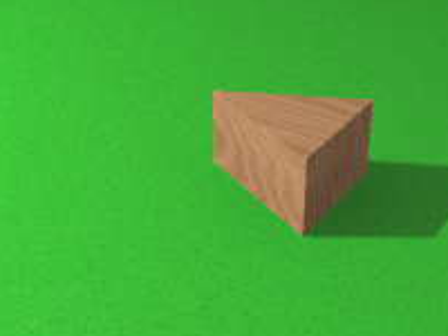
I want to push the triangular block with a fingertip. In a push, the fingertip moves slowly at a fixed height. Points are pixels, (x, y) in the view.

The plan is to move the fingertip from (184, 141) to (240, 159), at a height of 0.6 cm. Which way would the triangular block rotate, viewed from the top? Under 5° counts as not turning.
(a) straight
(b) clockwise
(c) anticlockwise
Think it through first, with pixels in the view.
In the view, it goes mostly right.
The center of mass is at (295, 152). Projected to the push's height, it's at (293, 178).
The push's line passes through the center of mass.
Pushing right, through the center of mass, slides it with almost no turn.
Answer: a
